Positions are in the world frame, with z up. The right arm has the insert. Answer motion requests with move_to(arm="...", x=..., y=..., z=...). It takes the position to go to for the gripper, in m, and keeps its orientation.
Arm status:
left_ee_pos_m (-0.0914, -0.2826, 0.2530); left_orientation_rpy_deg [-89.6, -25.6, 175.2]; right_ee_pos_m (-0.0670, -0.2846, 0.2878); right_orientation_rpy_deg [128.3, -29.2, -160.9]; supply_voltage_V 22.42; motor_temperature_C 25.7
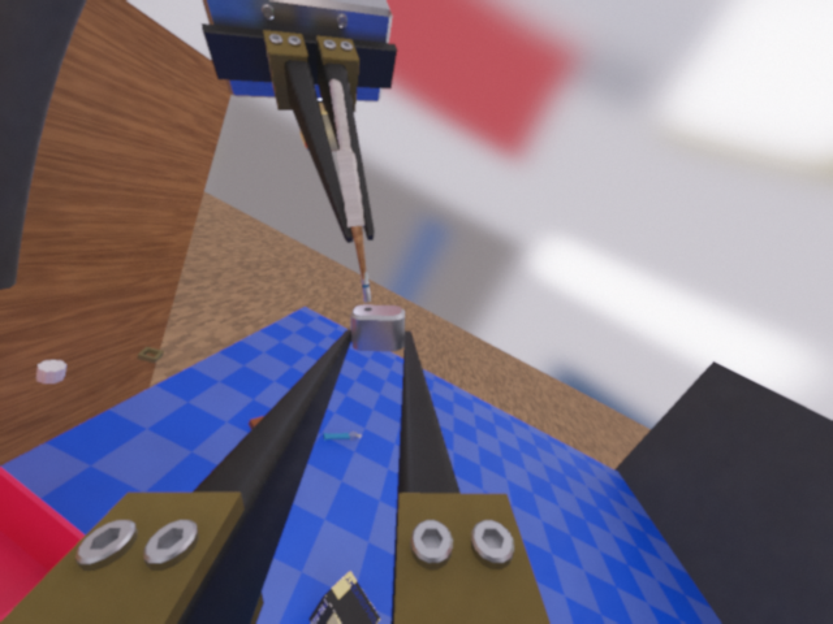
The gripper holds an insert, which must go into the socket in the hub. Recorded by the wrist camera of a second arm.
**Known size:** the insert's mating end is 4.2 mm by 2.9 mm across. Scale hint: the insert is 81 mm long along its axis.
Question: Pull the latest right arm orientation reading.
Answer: [128.3, -29.2, -160.9]
